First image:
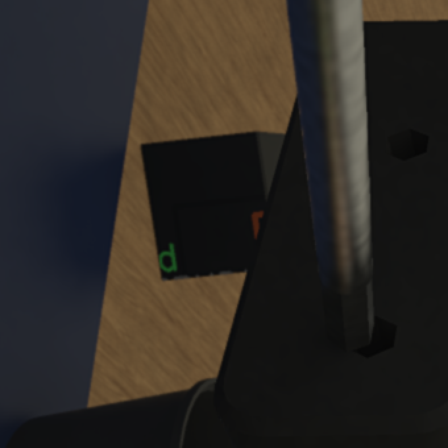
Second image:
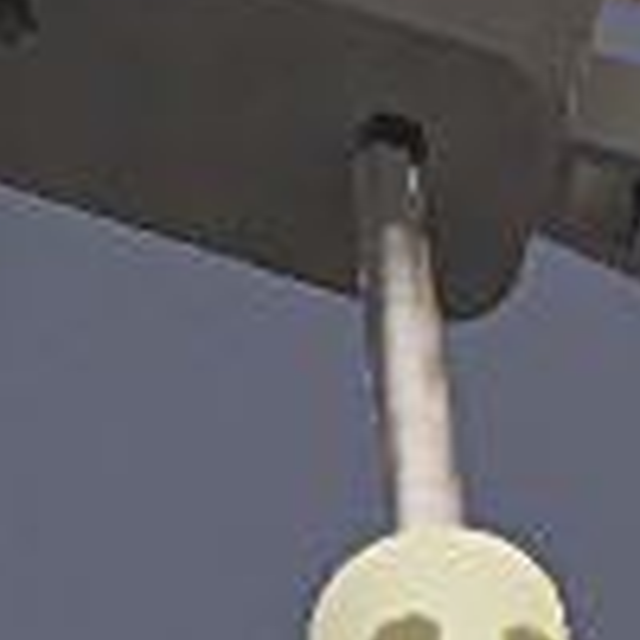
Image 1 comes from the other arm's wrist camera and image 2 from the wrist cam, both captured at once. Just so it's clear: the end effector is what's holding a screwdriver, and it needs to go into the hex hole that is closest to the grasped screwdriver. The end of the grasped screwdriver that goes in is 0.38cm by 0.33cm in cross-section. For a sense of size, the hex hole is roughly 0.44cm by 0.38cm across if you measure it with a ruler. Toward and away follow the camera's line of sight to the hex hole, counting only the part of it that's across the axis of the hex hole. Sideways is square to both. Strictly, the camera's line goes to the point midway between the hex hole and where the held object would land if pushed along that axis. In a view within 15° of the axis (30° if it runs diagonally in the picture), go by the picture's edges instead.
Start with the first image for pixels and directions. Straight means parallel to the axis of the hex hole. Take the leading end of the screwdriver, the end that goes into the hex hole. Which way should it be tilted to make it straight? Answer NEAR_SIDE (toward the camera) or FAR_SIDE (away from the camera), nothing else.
NEAR_SIDE
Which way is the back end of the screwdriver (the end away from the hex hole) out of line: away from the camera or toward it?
Toward it
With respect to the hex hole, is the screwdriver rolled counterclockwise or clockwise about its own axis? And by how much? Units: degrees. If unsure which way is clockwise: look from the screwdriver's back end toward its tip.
Clockwise, 3 degrees
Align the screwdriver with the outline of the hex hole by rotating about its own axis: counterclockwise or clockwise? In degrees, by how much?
Counterclockwise, 3 degrees
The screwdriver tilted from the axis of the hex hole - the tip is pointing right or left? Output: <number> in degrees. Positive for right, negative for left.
-6
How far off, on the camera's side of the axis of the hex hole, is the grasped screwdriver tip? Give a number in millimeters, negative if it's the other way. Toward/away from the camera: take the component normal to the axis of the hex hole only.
-1
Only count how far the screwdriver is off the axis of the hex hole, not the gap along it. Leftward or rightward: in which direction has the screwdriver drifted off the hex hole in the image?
Leftward
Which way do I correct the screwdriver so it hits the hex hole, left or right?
right
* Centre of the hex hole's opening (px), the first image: (371, 336)
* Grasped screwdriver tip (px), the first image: (350, 332)
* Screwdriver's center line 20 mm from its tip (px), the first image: (339, 197)
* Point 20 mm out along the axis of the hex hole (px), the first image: (314, 148)
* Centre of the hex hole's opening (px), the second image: (392, 142)
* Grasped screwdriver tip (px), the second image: (383, 170)
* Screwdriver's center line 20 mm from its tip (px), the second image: (404, 350)
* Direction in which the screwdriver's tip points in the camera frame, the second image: [-0.08, -0.33, 0.94]
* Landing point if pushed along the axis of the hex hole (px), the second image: (385, 164)
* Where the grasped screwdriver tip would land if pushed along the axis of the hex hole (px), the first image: (352, 336)
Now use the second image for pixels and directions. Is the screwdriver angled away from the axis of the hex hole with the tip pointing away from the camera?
Yes
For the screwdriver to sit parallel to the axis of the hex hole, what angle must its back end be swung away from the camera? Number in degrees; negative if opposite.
12
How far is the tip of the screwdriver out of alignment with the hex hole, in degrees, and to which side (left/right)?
12 degrees, left
